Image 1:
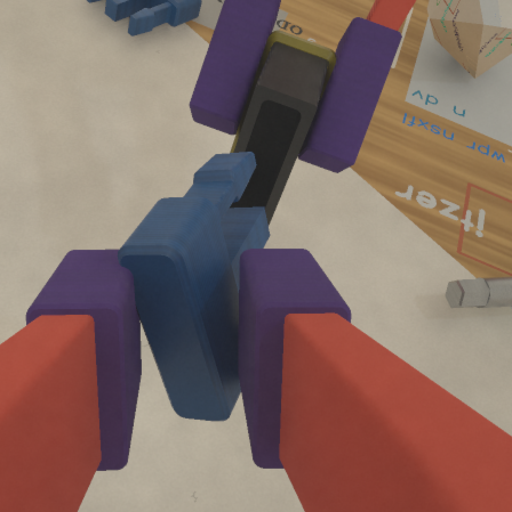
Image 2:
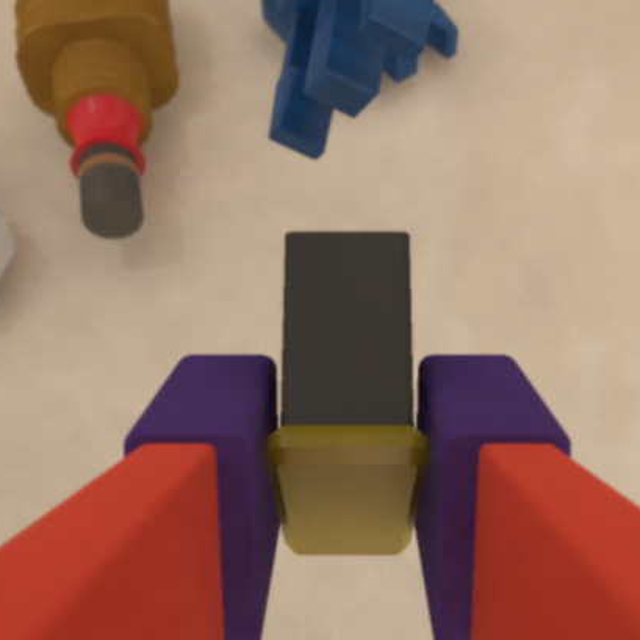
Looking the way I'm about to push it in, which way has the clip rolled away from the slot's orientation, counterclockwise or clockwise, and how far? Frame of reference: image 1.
Counterclockwise, 30°.

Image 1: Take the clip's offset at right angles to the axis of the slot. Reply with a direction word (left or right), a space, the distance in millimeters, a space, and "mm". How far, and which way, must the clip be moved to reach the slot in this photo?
left 1 mm

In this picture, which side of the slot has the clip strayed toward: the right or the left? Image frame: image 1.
It has strayed toward the right.

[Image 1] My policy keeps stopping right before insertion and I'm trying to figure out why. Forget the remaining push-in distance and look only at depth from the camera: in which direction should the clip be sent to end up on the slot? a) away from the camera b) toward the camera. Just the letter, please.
a

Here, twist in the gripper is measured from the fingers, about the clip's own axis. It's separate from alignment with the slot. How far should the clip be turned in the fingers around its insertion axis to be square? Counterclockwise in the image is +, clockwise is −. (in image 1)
-15°

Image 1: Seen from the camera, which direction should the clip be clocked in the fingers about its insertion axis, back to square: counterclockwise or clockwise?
clockwise

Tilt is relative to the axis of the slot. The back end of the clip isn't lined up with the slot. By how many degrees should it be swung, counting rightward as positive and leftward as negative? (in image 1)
+8°

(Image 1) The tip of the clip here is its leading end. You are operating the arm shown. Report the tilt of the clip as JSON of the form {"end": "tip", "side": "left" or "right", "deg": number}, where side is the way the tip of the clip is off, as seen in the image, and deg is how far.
{"end": "tip", "side": "right", "deg": 8}
